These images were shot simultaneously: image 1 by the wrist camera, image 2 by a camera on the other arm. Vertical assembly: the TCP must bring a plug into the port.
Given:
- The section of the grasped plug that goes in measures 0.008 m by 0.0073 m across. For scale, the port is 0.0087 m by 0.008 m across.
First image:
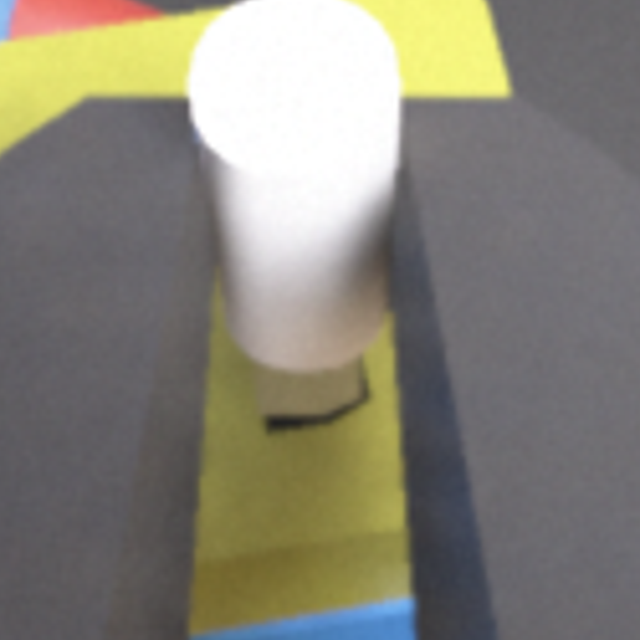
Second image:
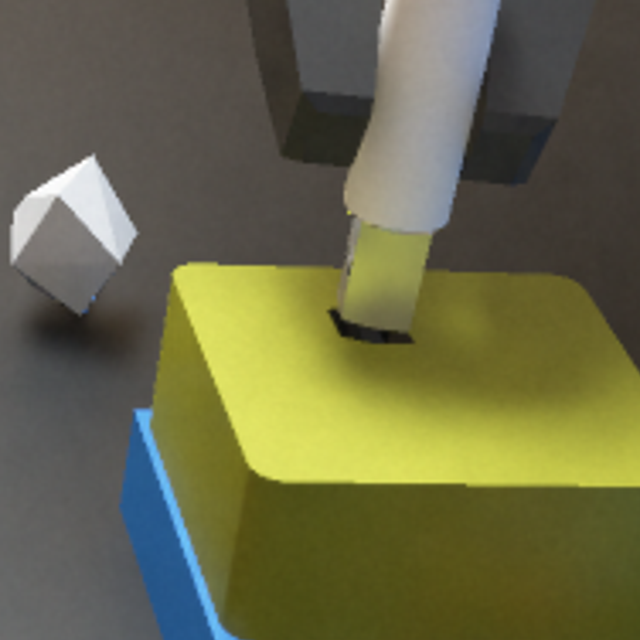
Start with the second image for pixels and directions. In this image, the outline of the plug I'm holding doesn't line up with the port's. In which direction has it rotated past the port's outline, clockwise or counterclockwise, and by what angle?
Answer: Clockwise, 10°.
